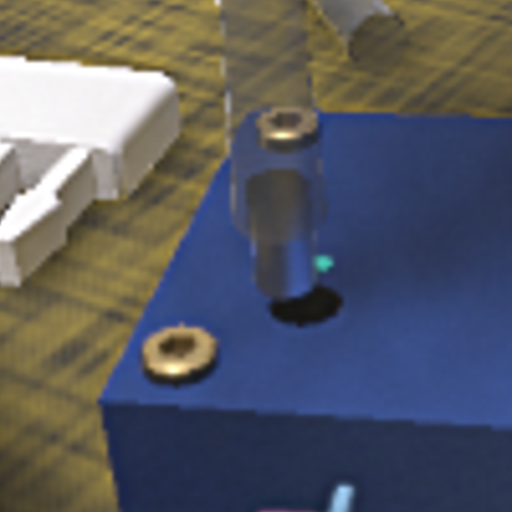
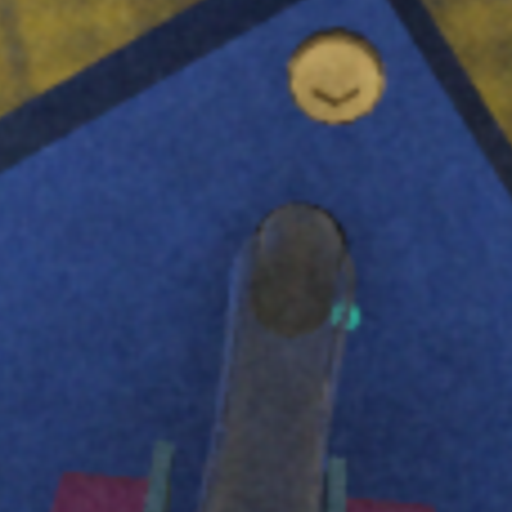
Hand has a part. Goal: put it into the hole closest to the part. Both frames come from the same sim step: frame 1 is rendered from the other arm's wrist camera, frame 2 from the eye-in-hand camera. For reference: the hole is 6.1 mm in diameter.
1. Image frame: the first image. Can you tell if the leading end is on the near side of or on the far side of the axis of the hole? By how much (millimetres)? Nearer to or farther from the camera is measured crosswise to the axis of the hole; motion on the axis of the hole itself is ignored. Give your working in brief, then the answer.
The first image: leading end at [286, 281], hole at [305, 304]
The second image: leading end at [299, 239], hole at [300, 245]
Let g be the gap along the axis, d the offset away from the first image's camera, and s the offset to the right in the first image
s ≈ -1.5 mm
In the first image it looks 2.2 mm out along the axis: 0.83 g + 0.56 d = 2.2
In the second image it looks -0.1 mm across the axis (right is positive): 0.77 d - 0.63 s = -0.1
Solving: g = 3.6 mm, d = -1.4 mm
So: near side, 1.4 mm

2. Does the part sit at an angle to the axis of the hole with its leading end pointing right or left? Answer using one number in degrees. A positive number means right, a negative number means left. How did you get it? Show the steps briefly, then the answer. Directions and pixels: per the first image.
Leading end at [286, 281]
20 mm back along its center line: [267, 77]
If it were straight, that would be at [261, 74]
The difference has a component of 5.8 px right
At about 12.54 px/mm, that's 5.8 / 12.54 = 0.5 mm
Its rear end leans asin(0.5 / 20) = 1° that way, so its leading end points left
So: -1

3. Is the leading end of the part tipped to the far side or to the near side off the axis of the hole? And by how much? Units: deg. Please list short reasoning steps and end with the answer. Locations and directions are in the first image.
If it were straight, the part would be seen about 57° from end-on
It's seen about 55° from end-on
Its rear end leans 57 - 55 = 2° to the near side, so its leading end points to the far side
So: far side, 2°
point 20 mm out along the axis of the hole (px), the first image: [283, 103]
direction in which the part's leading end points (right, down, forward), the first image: [0.03, 0.82, 0.57]
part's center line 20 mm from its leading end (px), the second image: [280, 369]
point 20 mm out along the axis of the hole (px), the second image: [293, 373]
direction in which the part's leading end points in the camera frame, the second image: [0.13, -0.35, 0.93]
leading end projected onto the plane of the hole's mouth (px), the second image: [300, 220]
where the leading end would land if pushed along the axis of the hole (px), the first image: [290, 315]

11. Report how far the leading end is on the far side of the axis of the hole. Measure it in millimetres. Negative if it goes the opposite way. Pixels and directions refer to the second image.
-1.9

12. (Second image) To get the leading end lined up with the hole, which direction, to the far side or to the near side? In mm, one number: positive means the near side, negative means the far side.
-1.9
